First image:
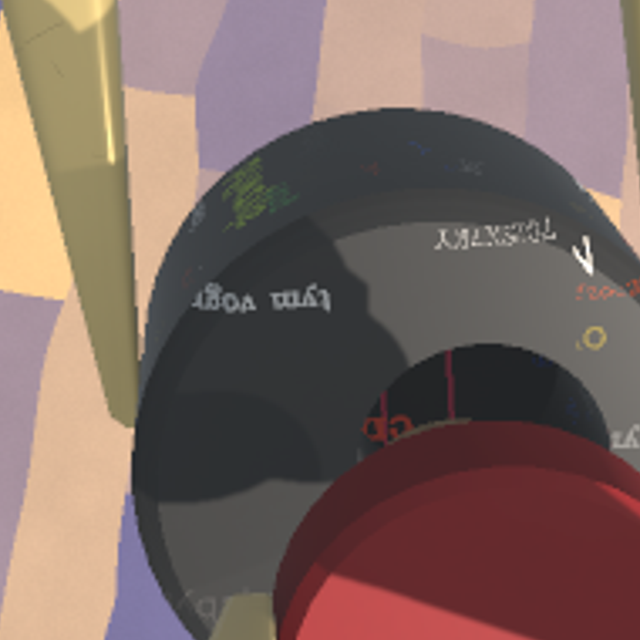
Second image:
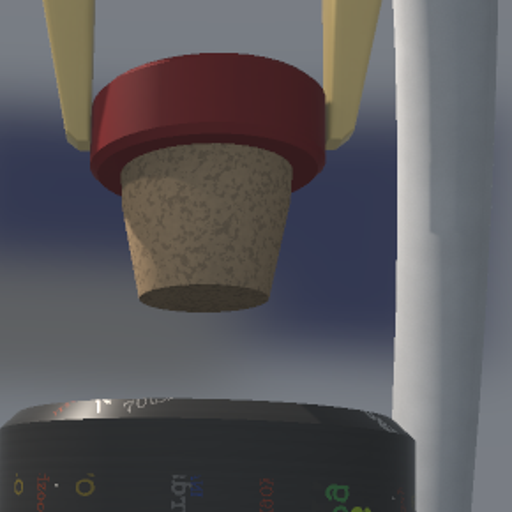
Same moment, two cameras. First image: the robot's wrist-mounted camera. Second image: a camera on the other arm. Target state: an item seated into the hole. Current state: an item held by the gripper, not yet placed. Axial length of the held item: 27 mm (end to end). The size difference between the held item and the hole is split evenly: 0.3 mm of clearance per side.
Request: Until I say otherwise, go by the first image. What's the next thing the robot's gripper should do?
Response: Move the item 3.6 mm to the right and 3.3 mm away from the viewer. Then slide it straight in.
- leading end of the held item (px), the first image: (454, 517)
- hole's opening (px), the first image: (483, 464)
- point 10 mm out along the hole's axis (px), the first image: (501, 512)
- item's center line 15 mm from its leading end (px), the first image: (481, 606)
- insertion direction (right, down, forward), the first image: [0.02, -0.24, 0.97]
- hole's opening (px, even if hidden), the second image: (164, 418)
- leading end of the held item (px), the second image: (203, 299)
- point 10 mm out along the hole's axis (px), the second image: (166, 342)
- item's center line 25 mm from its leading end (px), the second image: (206, 113)
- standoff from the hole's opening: 15.3 mm
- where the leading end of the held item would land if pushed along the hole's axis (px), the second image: (201, 417)
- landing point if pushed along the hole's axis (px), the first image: (432, 442)

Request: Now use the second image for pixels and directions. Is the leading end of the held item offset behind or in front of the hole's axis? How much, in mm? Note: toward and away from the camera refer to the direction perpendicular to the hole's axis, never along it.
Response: in front, 1.7 mm

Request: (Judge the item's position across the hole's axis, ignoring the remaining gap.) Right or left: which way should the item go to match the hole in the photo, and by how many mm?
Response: Left, 4.6 mm

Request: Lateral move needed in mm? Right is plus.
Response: -4.6 mm
